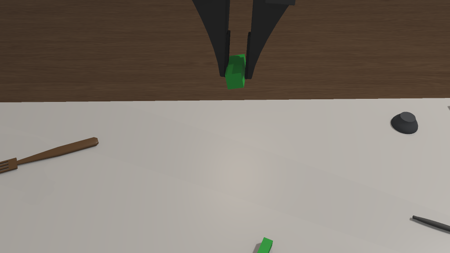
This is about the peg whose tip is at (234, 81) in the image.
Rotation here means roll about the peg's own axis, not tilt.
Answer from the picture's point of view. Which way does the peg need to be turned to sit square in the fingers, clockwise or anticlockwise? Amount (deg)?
13 degrees clockwise
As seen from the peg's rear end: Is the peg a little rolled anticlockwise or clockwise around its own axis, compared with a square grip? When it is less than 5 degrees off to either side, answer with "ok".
clockwise
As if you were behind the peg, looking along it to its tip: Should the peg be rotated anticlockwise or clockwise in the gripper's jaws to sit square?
anticlockwise
